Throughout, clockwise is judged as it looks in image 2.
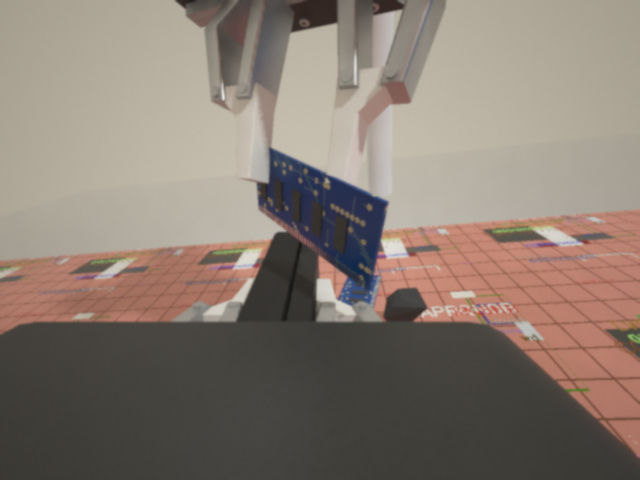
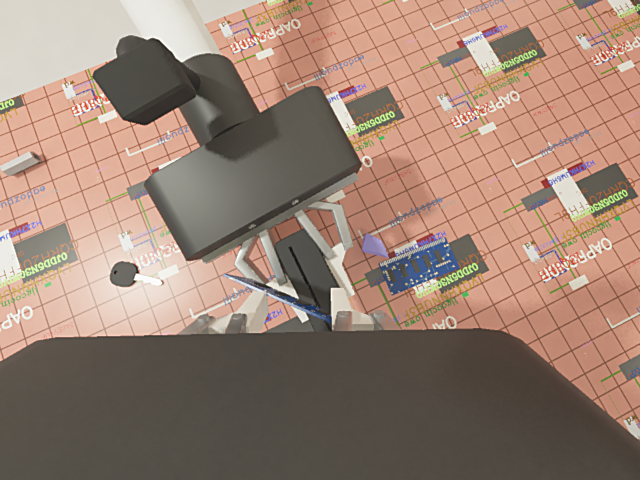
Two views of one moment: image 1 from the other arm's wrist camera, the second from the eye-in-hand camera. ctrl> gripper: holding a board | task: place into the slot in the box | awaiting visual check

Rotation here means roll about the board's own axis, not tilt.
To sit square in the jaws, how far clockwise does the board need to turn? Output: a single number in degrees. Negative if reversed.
-24
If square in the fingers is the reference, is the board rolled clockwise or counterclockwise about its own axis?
Clockwise
